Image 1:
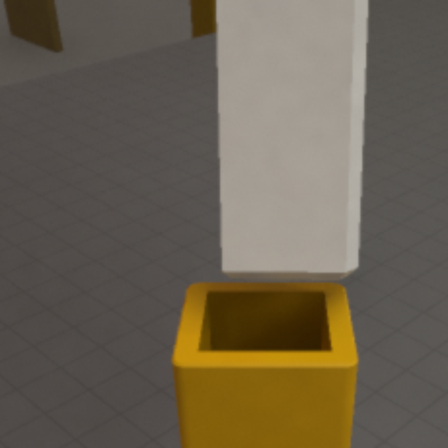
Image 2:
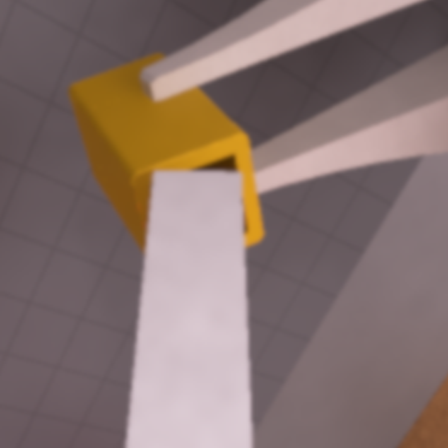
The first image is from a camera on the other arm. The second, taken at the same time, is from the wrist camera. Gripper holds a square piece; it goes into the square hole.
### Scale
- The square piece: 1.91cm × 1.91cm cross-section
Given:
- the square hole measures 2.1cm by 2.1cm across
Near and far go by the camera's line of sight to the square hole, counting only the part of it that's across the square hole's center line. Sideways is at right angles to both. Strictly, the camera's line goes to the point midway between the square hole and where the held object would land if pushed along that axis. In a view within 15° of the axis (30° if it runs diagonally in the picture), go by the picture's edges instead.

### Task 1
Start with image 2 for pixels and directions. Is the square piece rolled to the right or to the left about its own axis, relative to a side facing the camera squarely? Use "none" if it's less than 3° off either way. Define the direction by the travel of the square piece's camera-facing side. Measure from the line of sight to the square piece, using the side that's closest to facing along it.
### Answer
none

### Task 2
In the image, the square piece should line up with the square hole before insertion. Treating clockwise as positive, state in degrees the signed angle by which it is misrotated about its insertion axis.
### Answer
+12°

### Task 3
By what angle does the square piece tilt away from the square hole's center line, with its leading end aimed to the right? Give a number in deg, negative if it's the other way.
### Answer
20

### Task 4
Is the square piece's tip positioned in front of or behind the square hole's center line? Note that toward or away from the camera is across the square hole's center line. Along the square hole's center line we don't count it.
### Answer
In front
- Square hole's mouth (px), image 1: (265, 319)
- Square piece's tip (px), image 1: (294, 276)
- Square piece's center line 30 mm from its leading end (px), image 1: (296, 70)
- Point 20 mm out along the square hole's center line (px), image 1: (264, 198)
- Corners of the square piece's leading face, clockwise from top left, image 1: (231, 278), (256, 273), (350, 274), (338, 280)
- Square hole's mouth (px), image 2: (201, 209)
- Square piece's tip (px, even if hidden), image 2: (197, 207)
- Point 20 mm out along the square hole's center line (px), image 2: (232, 248)
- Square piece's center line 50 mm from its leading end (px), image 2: (192, 348)
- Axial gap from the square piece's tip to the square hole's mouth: 6.5 mm
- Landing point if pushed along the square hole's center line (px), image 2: (187, 195)
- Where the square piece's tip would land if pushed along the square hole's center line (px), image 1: (293, 312)

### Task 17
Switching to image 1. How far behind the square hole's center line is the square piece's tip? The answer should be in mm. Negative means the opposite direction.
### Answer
2.6

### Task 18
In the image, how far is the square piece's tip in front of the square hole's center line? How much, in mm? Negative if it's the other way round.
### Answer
-2.6
